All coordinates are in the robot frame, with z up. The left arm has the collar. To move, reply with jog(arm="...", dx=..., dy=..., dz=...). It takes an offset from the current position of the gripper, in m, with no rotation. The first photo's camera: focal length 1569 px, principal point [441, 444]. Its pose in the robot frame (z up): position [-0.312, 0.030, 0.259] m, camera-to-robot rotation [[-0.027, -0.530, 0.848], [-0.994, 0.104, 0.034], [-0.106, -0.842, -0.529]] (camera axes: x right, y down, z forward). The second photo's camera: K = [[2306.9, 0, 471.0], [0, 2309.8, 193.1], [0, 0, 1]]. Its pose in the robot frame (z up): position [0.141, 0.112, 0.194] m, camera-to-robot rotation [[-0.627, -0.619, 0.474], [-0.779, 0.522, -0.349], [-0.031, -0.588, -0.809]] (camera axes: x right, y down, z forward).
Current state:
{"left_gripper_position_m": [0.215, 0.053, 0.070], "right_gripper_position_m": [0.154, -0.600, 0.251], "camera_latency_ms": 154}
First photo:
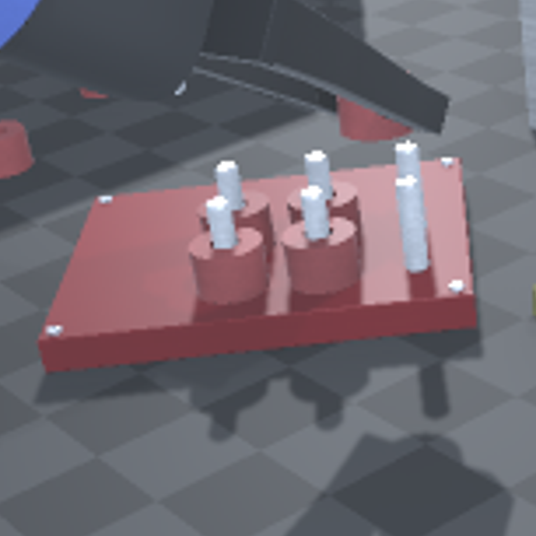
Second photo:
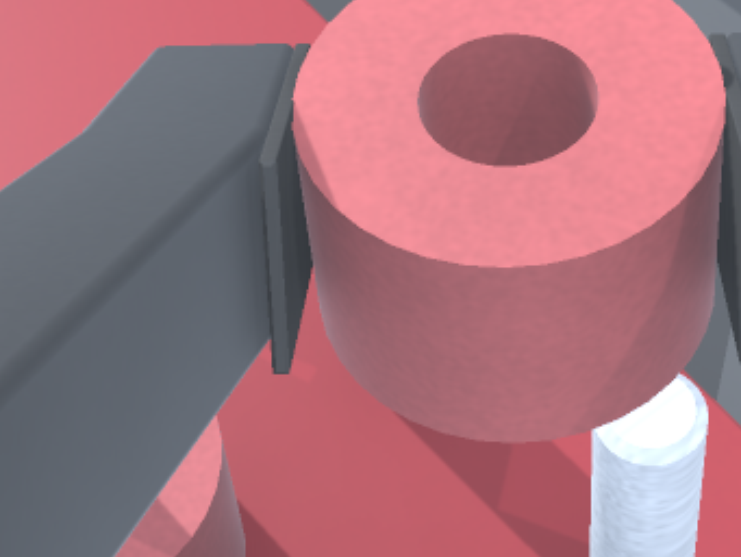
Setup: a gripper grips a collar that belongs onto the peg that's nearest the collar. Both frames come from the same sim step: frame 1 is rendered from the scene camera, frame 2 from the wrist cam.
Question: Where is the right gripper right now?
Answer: [0.154, -0.600, 0.251]
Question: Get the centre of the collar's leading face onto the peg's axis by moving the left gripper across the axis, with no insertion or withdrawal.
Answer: jog(arm="left", dx=-0.006, dy=-0.008, dz=0.000)
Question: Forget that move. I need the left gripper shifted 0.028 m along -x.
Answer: jog(arm="left", dx=-0.028, dy=0.000, dz=0.000)
